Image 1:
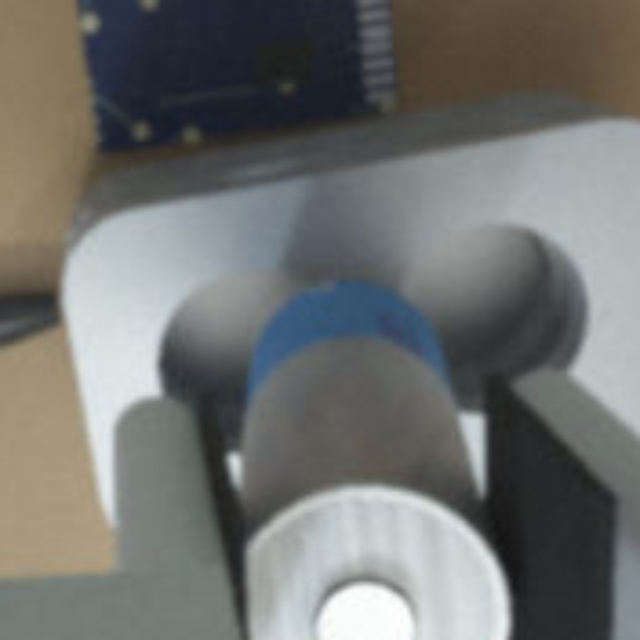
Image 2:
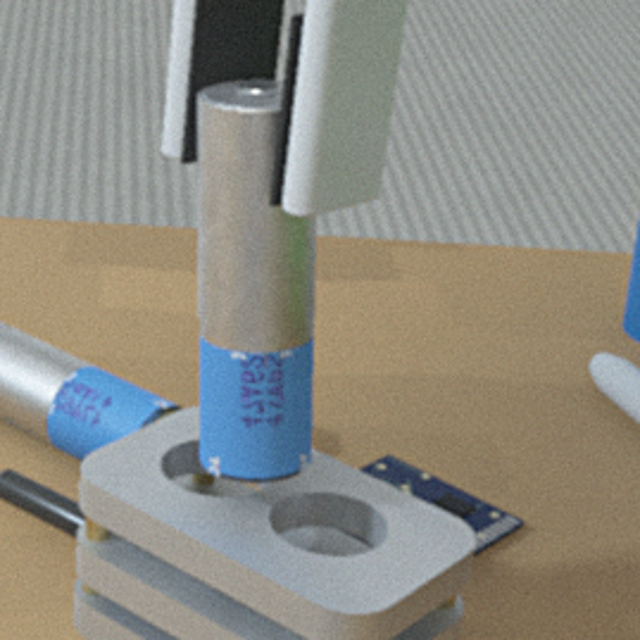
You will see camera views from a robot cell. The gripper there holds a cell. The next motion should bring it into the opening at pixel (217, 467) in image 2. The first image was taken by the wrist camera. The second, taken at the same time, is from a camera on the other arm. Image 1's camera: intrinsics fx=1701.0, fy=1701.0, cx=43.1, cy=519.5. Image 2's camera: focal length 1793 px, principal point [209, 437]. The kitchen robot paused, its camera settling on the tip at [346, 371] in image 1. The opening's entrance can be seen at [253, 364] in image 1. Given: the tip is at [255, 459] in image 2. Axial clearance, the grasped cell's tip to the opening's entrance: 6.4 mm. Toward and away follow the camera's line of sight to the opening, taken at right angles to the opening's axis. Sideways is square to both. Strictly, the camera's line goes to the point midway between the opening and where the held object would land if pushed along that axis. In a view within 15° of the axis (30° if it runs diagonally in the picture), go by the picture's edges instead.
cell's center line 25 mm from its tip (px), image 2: [256, 336]
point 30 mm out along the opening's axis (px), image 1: [279, 438]
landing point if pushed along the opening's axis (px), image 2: [252, 488]
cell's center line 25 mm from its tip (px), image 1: [351, 438]
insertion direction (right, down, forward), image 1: [0.03, -0.33, 0.94]
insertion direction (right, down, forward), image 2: [-0.08, 0.87, 0.49]

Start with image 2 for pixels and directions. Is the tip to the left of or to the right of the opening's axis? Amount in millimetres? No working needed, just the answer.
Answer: right, 7 mm

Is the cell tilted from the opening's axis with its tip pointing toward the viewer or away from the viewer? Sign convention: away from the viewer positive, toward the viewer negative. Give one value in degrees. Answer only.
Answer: -4

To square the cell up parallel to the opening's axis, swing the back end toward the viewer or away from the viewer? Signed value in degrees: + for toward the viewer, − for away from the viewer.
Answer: 4
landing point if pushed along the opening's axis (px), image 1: [338, 357]

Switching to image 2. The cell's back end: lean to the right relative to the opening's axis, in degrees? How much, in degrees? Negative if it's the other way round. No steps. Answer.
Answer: -5

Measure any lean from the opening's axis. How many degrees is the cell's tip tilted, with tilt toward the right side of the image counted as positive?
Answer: 5°
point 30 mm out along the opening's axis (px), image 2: [231, 328]

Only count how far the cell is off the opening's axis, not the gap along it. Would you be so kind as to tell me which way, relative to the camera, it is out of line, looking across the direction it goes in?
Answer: Toward the camera

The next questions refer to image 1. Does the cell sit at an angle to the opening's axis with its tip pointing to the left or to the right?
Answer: right
